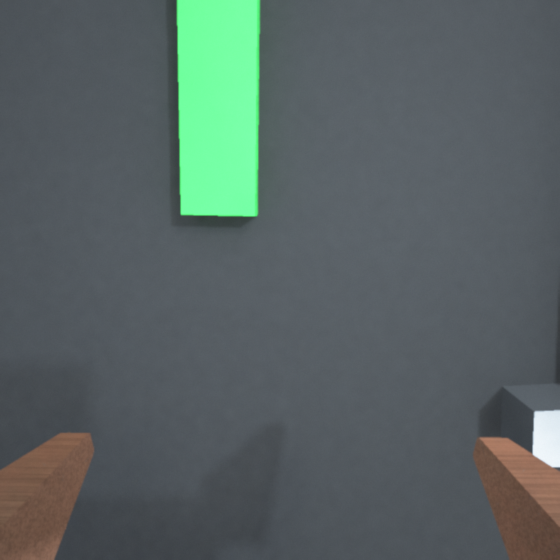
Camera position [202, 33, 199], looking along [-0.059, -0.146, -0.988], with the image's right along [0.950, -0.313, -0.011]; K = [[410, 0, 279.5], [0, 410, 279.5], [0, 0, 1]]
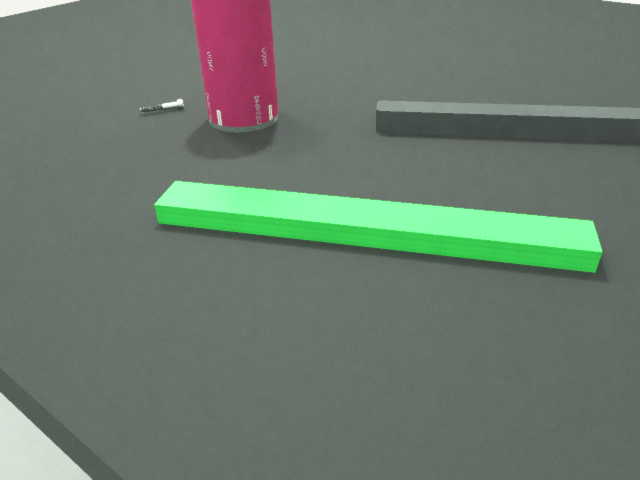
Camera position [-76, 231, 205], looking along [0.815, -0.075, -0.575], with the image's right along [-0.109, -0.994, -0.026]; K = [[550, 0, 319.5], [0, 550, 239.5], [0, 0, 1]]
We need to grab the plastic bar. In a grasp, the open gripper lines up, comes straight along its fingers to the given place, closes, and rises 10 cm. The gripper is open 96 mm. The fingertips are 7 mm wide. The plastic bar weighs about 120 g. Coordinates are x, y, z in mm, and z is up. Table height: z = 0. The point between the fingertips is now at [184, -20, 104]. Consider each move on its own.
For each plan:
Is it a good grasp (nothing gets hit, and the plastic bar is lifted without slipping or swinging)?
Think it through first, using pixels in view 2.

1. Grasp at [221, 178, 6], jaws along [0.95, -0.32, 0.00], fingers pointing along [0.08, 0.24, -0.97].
Open fingertips: [345, 267] and [369, 187]
Their height above the table: 6 mm
Way in: clear.
The fingers overlap it by 10 mm from their tips.
Width at the pads: 32 mm
Once gripped, the pads press on it head-on.
Weight: about 120 g
Center of mass: [364, 222]
The pads can hold that.
Answer: Yes

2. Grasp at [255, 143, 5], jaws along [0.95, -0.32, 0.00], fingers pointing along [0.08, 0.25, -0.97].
Open fingertips: [391, 233] and [404, 164]
Their height above the table: 5 mm
Way in: a finger hits the plastic bar at [400, 220].
Answer: No
